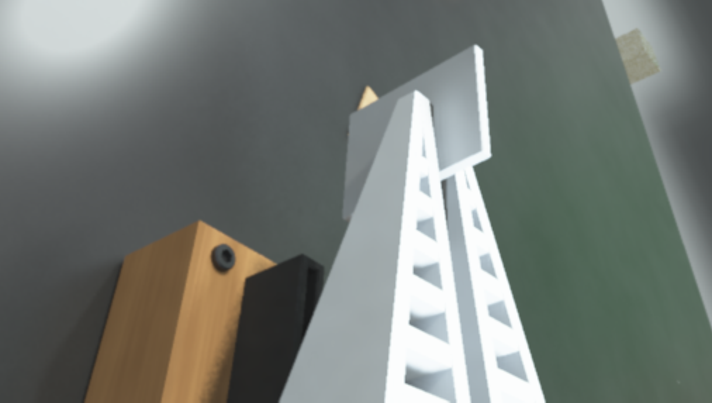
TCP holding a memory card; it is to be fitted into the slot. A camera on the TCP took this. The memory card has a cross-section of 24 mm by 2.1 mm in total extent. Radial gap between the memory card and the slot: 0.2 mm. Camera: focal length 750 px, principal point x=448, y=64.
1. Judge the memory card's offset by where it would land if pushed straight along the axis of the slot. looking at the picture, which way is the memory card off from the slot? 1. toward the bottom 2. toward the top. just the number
2

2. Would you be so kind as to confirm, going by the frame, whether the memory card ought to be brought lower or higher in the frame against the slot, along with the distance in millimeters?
Lower, 24.4 mm

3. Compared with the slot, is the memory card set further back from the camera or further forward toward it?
Further back

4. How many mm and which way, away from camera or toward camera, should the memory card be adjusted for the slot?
21.7 mm toward the camera.

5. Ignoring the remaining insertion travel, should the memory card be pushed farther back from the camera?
No.

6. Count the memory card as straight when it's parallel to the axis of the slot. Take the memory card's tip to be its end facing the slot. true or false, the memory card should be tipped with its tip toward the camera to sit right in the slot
true

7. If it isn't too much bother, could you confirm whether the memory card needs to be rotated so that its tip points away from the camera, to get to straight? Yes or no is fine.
No
